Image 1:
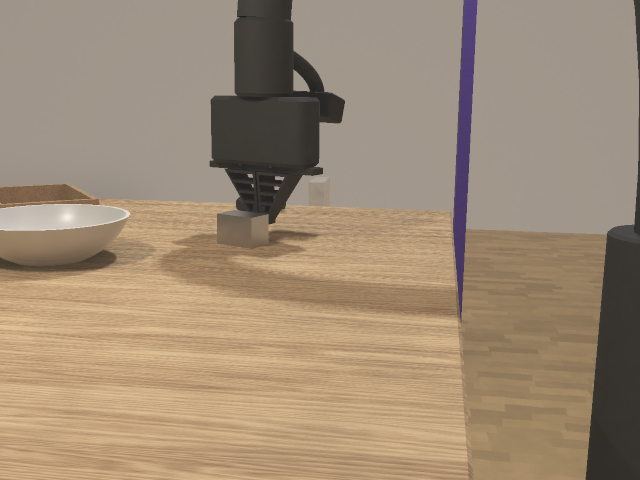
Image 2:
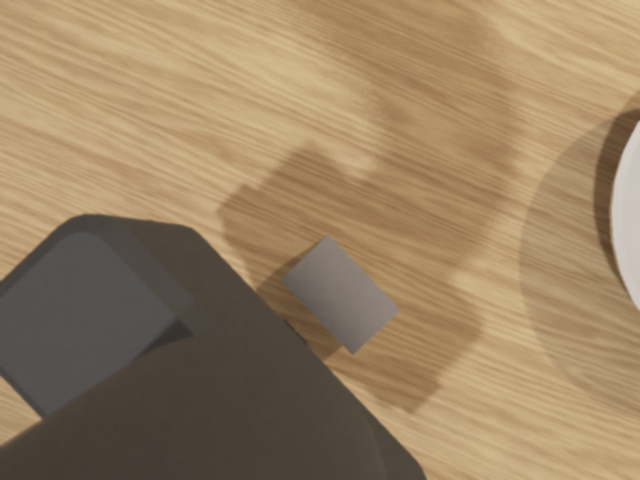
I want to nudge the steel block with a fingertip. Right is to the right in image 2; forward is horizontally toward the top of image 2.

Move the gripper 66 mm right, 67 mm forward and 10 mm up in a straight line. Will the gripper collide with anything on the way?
Yes
